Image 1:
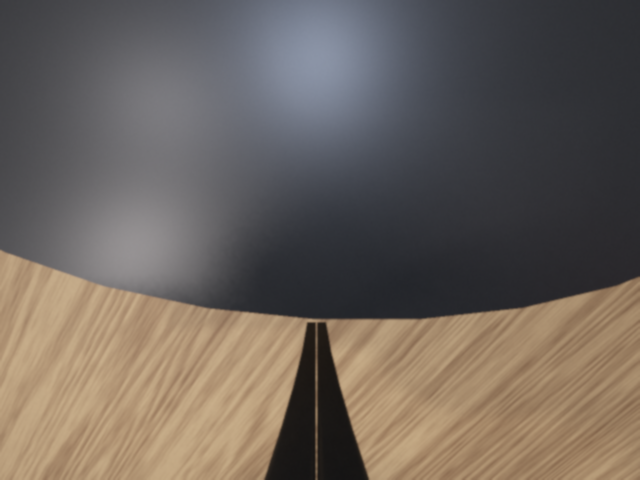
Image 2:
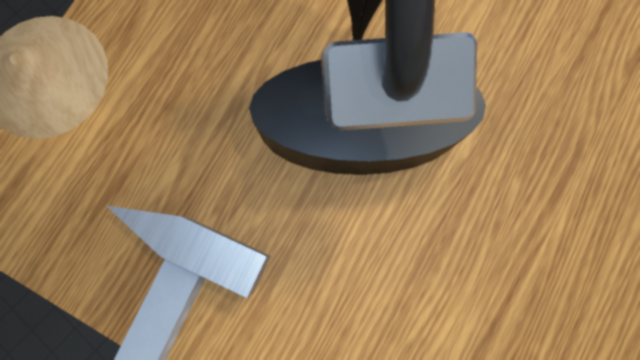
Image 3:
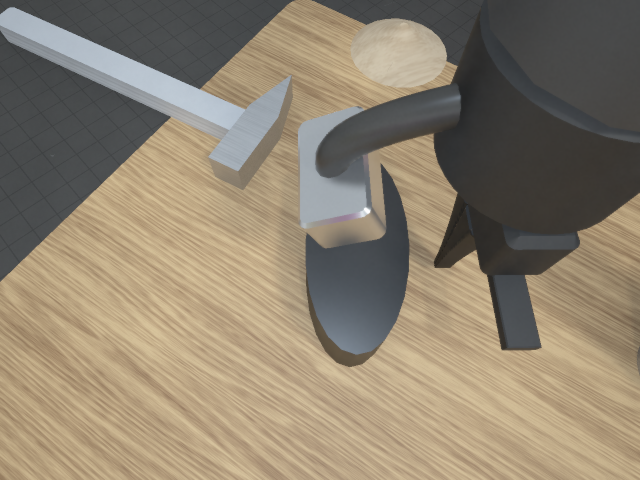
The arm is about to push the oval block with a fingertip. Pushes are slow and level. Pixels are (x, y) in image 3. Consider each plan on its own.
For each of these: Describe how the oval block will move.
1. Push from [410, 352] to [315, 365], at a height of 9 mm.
It slides, and turns clockwise by about 20° (seen from above).
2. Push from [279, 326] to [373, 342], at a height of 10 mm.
It slides, and turns counterclockwise by about 30° (seen from above).
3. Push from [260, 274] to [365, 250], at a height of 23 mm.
It slides along with almost no turn.
